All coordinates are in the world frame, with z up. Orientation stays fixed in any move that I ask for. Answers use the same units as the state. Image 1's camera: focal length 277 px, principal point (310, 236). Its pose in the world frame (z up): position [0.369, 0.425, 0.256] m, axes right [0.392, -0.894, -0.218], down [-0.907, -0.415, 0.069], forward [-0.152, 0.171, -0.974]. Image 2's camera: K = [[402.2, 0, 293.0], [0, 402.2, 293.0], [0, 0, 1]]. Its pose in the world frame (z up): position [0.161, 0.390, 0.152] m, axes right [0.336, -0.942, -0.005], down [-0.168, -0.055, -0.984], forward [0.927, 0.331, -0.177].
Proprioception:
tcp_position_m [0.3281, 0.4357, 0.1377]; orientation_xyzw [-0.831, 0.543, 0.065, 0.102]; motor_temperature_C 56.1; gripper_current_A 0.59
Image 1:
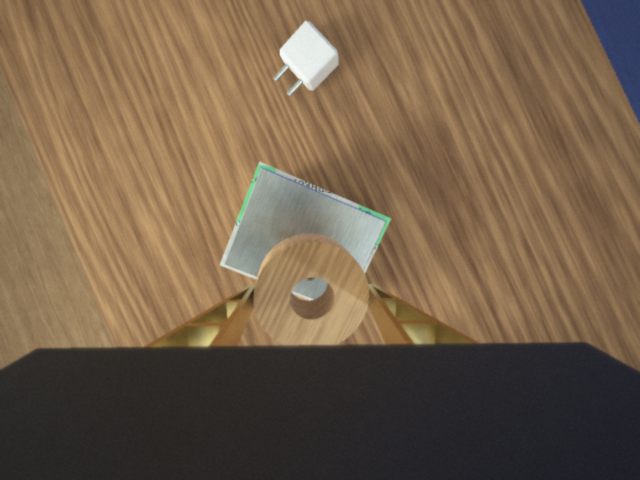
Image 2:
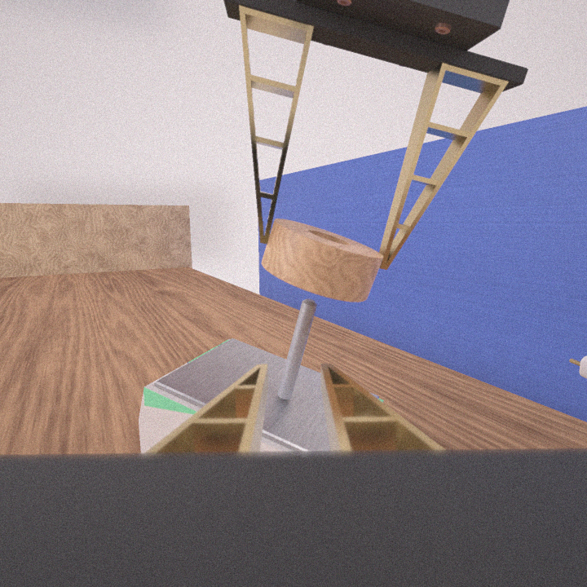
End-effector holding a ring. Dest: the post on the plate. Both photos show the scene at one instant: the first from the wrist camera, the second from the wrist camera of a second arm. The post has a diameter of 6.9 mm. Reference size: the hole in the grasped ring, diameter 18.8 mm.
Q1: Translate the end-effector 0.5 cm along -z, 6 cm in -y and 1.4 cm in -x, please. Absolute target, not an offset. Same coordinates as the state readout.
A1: [0.3141, 0.3757, 0.1327]
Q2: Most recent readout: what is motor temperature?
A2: 56.1 C
